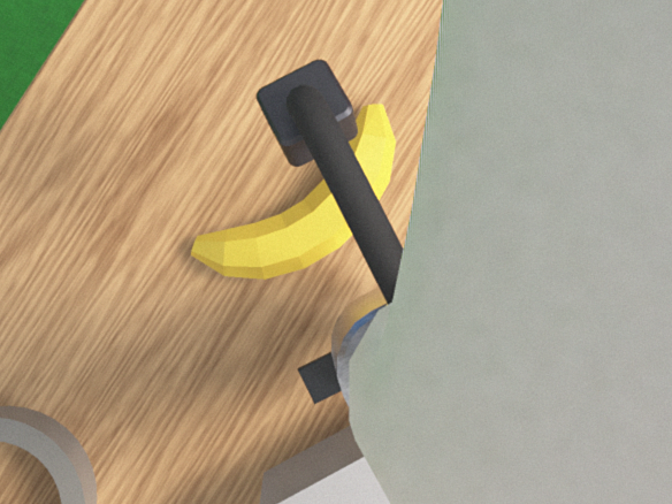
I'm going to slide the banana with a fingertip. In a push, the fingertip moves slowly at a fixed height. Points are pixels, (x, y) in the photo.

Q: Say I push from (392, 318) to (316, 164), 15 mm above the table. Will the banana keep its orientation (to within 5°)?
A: No
